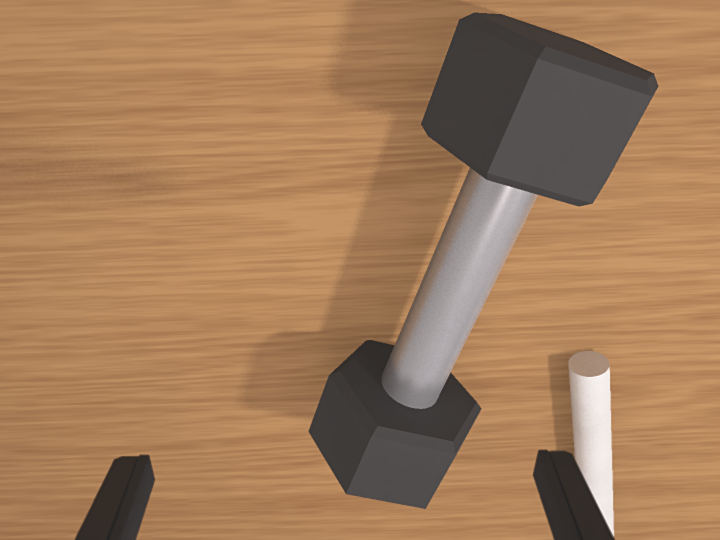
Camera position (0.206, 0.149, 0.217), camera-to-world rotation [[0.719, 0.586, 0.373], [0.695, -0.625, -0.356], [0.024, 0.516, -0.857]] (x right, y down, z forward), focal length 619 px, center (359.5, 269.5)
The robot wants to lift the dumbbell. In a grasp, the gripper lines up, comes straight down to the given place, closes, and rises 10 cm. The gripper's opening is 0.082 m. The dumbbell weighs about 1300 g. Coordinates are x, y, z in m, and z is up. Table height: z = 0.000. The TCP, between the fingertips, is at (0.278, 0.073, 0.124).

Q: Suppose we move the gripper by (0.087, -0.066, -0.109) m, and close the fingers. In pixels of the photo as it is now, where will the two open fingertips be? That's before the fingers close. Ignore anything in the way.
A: (292, 440) and (472, 438)

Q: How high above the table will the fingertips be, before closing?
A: 0.015 m

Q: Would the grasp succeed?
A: No.

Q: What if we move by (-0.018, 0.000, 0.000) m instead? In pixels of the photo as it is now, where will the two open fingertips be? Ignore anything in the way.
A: (77, 424) and (480, 419)

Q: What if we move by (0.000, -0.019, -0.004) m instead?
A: (108, 496) and (463, 491)

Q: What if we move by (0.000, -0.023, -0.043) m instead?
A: (146, 390) and (432, 388)

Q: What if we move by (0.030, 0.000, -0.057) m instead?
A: (281, 365) and (543, 363)
